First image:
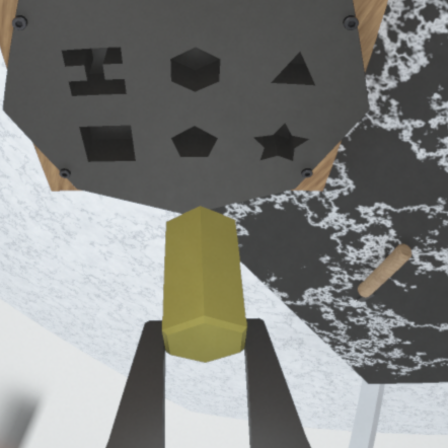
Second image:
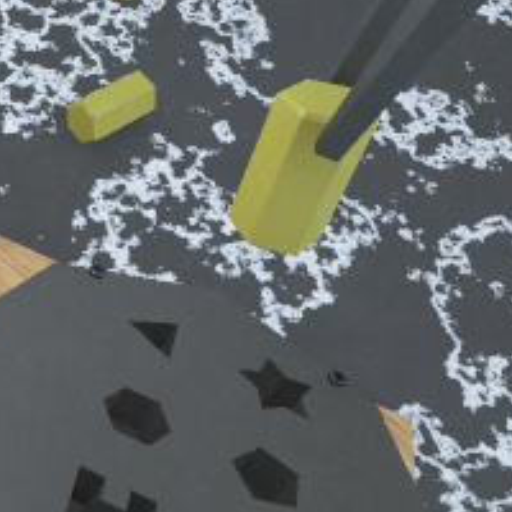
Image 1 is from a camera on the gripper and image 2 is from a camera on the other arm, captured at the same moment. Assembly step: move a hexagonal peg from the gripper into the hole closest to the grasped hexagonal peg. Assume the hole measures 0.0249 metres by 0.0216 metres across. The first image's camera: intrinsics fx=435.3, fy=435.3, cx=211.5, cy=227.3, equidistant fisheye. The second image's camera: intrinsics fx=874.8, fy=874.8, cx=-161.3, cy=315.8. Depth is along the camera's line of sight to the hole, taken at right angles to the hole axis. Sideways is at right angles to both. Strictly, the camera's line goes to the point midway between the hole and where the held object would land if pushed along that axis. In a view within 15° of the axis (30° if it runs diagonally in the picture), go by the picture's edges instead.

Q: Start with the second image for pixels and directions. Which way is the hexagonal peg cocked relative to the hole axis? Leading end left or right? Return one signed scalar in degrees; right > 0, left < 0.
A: 10.2
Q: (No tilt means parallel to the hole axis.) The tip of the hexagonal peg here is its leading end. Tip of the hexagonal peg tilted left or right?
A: Right
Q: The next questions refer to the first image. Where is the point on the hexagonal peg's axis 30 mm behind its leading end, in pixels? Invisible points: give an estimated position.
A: (203, 312)
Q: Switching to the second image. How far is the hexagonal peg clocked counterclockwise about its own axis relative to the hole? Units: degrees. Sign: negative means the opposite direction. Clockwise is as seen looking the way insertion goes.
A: 1.7
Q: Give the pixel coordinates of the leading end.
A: (271, 231)
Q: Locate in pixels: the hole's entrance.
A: (136, 415)
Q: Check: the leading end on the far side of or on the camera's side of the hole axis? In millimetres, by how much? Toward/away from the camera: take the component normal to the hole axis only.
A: far side, 1.4 mm
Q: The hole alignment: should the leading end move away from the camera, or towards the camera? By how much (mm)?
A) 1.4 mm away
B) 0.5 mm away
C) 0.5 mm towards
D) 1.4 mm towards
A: D
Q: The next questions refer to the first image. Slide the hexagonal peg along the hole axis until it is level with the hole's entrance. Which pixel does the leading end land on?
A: (198, 70)
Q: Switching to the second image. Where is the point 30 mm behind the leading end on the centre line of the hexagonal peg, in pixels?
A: (314, 135)
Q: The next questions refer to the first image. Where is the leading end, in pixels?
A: (200, 231)
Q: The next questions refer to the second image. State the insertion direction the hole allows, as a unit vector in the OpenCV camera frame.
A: [-0.19, 0.67, 0.72]
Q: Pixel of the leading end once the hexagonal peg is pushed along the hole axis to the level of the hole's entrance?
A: (137, 412)
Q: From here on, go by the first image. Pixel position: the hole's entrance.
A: (195, 70)
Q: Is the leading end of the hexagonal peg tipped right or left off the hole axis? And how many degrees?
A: left, 0.7°
